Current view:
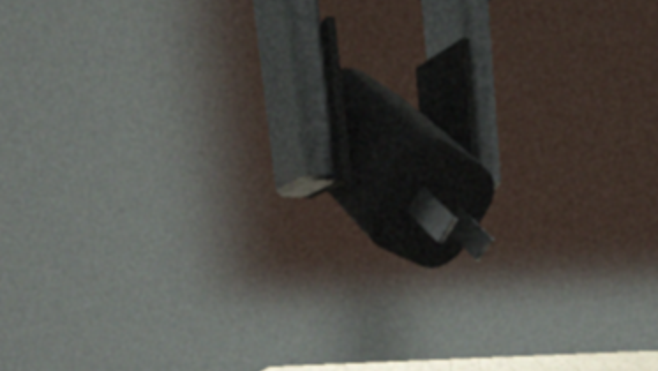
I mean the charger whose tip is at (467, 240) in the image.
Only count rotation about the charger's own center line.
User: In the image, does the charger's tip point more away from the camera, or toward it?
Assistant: toward
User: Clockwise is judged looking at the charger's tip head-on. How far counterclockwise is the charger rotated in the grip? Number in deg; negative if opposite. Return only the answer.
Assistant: -23
